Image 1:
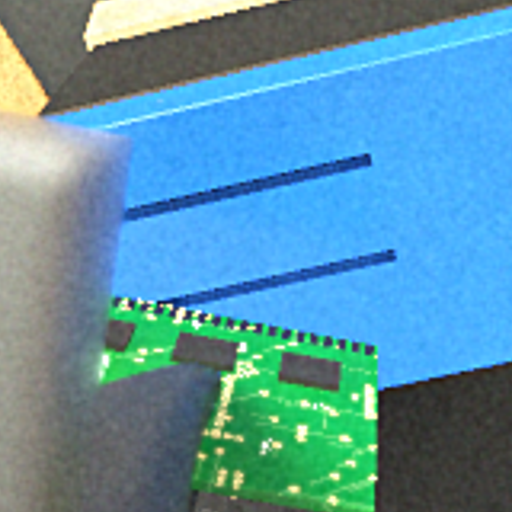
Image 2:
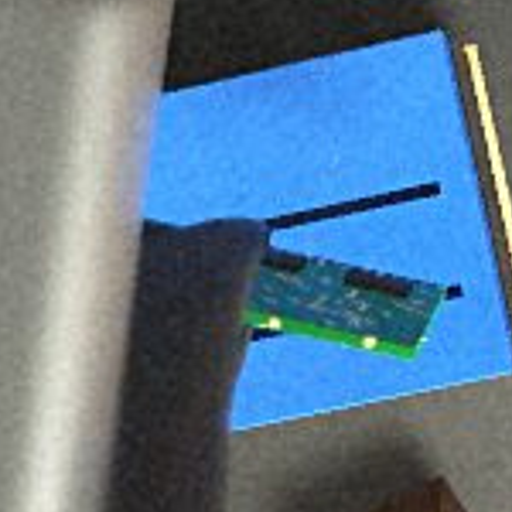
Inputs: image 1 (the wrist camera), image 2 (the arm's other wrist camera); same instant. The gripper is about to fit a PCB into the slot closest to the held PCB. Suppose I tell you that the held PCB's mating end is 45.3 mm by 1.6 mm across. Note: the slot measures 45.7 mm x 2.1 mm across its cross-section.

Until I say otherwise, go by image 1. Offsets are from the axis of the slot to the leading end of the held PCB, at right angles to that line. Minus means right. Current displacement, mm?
3.7 mm
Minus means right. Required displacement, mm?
-3.7 mm
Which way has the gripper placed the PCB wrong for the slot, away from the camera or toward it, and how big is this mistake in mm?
Toward the camera, 2.8 mm.
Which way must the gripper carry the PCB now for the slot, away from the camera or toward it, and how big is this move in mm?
Away from the camera, 2.8 mm.
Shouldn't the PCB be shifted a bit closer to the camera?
No
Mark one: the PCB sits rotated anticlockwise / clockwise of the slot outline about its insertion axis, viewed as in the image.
clockwise
